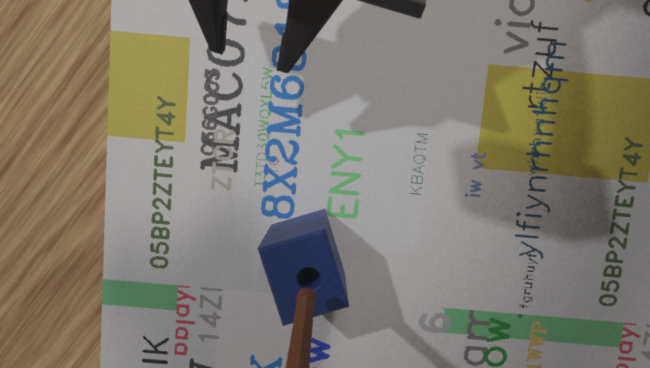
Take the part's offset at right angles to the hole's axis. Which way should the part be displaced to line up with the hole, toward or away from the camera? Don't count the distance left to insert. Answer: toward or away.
toward
